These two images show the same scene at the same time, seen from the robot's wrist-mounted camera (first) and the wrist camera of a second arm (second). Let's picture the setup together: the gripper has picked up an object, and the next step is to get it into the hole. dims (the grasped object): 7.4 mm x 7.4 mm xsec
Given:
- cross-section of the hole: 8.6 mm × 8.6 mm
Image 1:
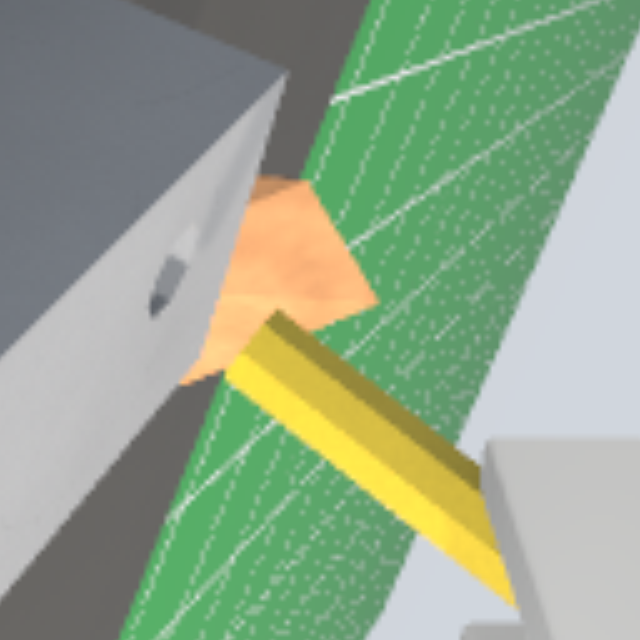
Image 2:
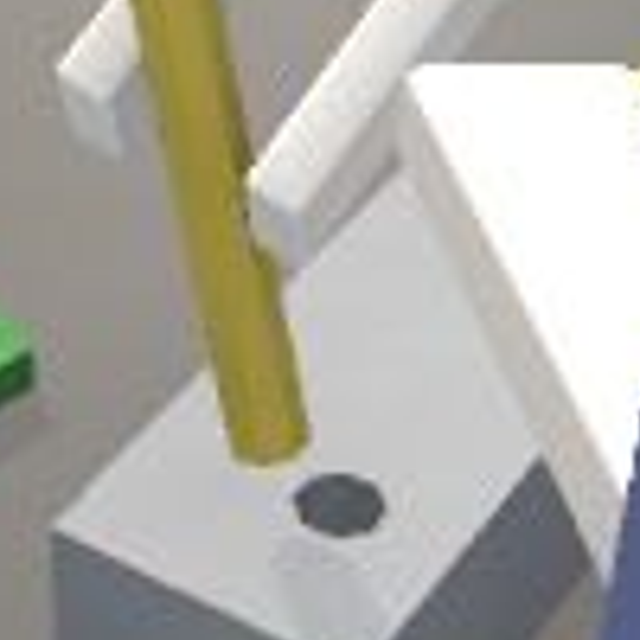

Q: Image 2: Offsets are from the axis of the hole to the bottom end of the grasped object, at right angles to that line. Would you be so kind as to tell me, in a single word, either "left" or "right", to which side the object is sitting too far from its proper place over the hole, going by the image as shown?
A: left
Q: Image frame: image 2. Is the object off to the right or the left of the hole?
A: It's off to the left.
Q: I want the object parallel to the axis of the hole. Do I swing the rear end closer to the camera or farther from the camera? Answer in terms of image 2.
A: closer
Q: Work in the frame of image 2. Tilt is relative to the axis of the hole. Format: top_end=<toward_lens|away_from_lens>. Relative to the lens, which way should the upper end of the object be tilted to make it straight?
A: top_end=toward_lens
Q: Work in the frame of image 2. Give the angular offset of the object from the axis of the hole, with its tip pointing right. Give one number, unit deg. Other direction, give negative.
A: 12
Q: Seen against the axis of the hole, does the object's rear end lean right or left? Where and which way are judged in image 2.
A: left
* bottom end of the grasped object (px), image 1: [250, 342]
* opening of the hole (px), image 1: [173, 270]
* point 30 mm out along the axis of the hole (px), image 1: [499, 424]
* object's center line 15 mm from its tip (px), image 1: [387, 451]
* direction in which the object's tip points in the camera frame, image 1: [-0.78, -0.61, 0.17]
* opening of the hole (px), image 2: [339, 504]
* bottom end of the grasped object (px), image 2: [270, 443]
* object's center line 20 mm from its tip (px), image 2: [231, 262]
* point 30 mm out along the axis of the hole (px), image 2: [355, 262]
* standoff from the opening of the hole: 7.6 mm
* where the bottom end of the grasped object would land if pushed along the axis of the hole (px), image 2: [268, 500]
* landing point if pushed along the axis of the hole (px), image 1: [174, 306]
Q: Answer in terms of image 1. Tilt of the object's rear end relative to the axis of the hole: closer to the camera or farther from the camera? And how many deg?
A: 7 deg farther
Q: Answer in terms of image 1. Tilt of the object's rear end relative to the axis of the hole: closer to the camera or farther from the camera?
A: farther
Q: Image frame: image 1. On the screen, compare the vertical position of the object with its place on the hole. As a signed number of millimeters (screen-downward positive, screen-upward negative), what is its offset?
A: +2.8 mm
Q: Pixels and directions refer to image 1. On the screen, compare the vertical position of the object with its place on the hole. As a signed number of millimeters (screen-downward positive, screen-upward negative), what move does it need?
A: -2.8 mm
